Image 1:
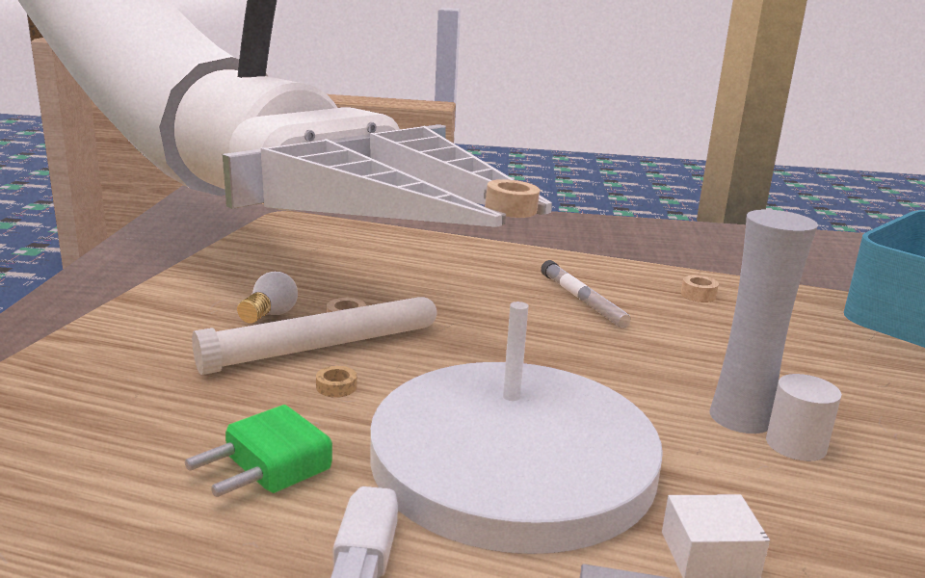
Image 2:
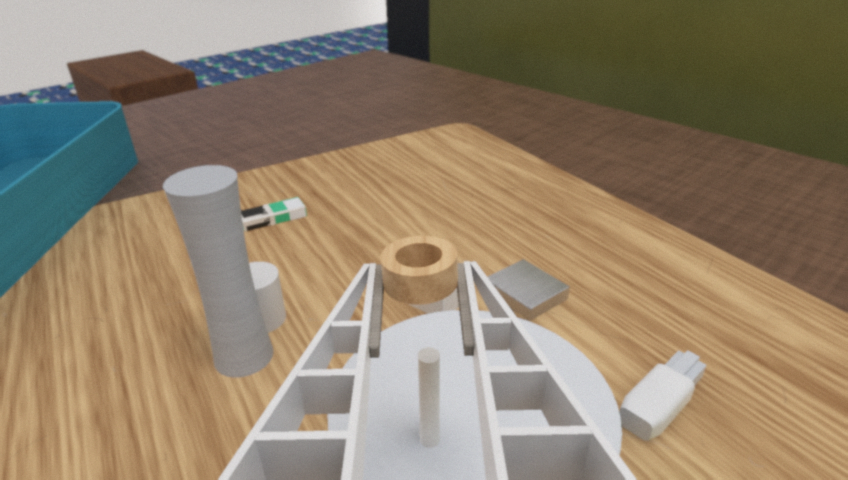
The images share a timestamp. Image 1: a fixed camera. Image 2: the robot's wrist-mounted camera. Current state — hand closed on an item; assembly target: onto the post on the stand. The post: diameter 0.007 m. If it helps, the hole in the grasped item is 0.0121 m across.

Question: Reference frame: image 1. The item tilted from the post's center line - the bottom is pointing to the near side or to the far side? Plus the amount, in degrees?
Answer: 0°

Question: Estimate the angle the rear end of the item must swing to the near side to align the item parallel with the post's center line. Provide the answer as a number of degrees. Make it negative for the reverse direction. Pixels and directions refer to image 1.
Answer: 0

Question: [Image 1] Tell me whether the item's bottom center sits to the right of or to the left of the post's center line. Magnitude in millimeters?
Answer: 6.1 mm left

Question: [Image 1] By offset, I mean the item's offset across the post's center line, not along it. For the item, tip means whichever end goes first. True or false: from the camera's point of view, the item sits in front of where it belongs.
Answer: False

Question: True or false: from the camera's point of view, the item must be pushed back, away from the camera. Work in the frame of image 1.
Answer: False

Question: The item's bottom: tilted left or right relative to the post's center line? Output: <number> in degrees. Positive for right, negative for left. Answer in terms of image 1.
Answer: -3

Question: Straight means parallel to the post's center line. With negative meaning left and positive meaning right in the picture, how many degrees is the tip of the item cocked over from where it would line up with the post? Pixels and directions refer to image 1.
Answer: -3°

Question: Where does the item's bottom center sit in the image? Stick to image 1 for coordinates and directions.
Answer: [510, 209]

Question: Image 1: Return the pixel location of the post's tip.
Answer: [519, 305]

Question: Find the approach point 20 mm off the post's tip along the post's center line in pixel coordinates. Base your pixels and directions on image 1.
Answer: [523, 255]

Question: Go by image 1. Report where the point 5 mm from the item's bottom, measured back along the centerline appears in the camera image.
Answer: [512, 196]

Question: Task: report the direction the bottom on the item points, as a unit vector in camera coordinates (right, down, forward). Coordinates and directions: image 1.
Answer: [-0.11, 0.92, 0.38]

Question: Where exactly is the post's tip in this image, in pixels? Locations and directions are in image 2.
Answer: [428, 354]

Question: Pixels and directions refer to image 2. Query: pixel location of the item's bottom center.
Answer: [420, 283]

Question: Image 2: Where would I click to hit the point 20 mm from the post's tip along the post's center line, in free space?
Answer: [428, 303]

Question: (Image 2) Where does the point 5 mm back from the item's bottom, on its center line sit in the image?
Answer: [419, 267]

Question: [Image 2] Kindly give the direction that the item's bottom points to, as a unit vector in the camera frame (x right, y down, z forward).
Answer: [0.06, 0.87, 0.49]

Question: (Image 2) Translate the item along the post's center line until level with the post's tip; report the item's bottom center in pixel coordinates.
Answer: [422, 379]

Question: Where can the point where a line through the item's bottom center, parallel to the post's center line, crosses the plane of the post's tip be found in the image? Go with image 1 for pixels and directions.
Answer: [504, 295]
